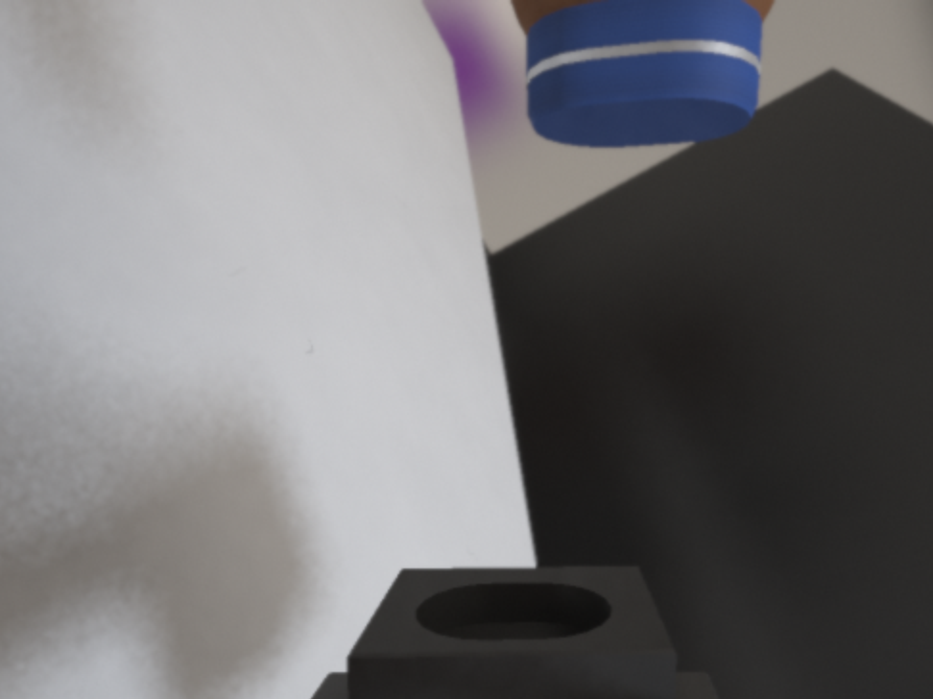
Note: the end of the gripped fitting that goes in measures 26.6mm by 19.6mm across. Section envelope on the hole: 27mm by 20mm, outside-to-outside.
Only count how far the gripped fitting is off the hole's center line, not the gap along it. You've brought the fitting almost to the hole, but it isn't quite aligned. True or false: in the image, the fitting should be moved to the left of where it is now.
True

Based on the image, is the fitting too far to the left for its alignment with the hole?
No

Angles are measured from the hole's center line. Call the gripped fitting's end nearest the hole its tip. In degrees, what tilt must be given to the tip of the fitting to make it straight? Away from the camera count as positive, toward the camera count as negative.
-2.0°

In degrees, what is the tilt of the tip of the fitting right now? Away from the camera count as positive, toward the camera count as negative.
+2.0°

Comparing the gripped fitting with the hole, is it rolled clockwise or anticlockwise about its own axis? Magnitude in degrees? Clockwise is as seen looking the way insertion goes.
Clockwise, 16.9°

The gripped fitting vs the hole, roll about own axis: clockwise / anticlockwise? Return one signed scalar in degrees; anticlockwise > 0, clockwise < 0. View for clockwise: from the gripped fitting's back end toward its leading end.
-16.9

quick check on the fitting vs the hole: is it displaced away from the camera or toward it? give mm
toward the camera, 3.2 mm

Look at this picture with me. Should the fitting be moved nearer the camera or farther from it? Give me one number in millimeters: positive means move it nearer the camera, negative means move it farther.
-3.2 mm
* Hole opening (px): (514, 608)
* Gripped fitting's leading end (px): (639, 126)
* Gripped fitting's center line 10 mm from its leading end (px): (641, 31)
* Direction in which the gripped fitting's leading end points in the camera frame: [0.00, 0.98, 0.21]
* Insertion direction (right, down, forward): [0.00, 0.98, 0.17]
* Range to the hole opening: 9.5 cm
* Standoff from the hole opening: 61.3 mm
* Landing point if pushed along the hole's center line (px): (629, 618)
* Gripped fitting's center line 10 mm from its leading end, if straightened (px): (640, 32)
